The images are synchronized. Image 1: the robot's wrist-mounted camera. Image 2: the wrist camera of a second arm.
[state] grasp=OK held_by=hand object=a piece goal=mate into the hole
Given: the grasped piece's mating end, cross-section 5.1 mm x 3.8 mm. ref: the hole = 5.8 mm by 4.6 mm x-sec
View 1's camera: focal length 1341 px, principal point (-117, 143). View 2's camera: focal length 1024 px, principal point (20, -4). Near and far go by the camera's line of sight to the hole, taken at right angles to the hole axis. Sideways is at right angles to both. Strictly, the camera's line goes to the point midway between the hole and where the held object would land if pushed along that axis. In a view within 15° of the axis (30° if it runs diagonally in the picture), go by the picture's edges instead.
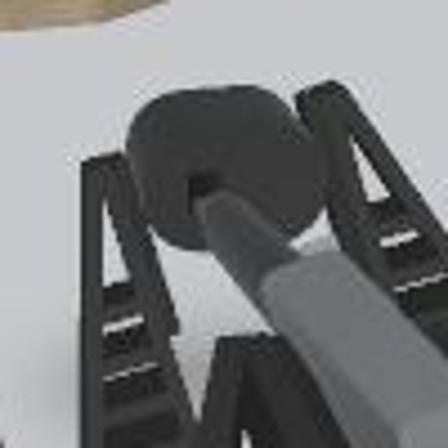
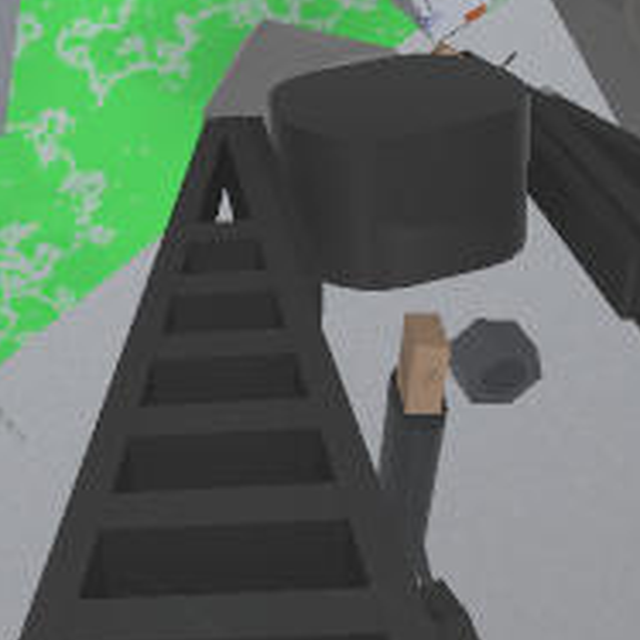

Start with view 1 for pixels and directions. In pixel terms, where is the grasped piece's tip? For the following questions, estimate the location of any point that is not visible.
(215, 214)

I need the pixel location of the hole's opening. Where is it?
(204, 191)

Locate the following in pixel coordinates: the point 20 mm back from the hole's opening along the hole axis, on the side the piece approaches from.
(237, 258)

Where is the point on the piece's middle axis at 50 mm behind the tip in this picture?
(322, 330)

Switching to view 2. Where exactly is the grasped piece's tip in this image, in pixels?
(427, 329)

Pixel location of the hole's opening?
(432, 224)

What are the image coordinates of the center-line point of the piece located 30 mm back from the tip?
(402, 494)

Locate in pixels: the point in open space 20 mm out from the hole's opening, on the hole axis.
(435, 385)

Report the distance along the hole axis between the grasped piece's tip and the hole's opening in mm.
15.8 mm

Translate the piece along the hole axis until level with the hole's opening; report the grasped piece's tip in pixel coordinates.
(425, 204)

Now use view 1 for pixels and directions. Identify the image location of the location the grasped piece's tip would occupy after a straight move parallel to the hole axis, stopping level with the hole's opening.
(191, 164)

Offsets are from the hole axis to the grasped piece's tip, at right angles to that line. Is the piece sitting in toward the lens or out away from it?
in

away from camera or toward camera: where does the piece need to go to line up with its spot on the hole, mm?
away from camera, 4.4 mm

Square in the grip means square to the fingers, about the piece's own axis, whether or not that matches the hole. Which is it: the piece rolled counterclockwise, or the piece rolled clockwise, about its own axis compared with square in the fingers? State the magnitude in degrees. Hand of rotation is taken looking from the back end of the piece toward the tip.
Hard to tell from this view: somewhere between 5.0 deg counterclockwise and 36.0 deg counterclockwise. I'd look again from closer, or from another side.

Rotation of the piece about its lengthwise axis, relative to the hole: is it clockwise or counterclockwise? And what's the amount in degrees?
Hard to tell from this view: somewhere between 4.0 deg counterclockwise and 35.0 deg counterclockwise. I'd look again from closer, or from another side.

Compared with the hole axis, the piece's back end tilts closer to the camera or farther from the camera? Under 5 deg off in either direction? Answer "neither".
Closer

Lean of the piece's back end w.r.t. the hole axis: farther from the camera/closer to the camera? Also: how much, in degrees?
Closer, 13.0 deg
